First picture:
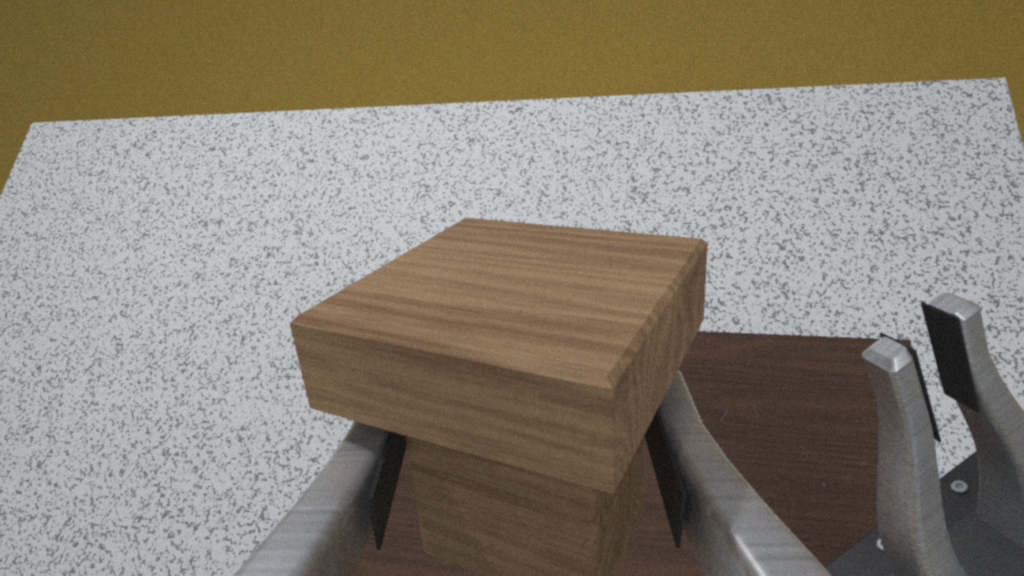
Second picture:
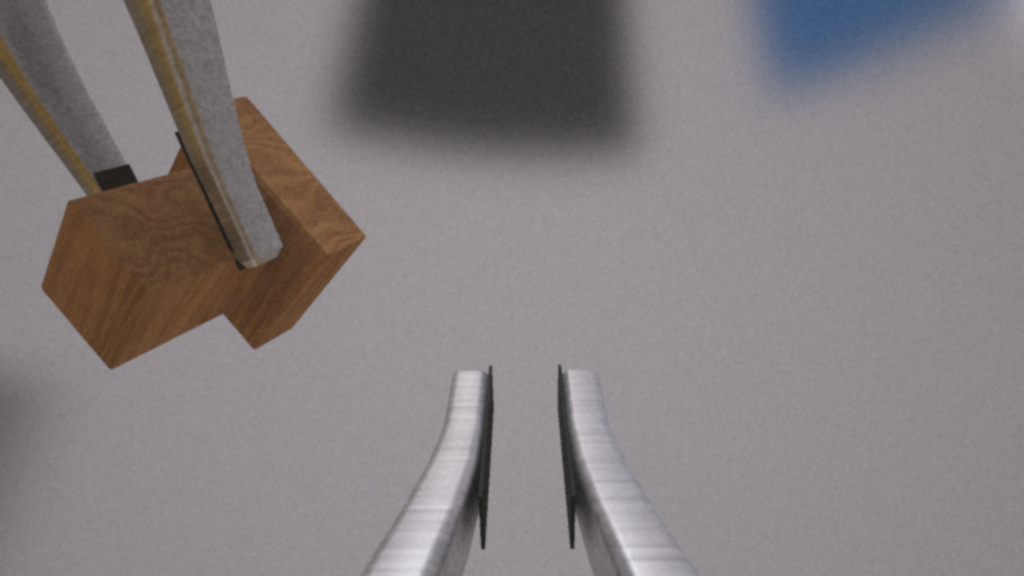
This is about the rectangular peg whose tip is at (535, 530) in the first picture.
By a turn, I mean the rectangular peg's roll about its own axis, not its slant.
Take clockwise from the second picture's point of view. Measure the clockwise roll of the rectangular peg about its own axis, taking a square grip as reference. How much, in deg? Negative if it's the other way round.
-27

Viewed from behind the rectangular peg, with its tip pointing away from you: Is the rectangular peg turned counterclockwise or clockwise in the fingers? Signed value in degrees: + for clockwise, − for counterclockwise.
27
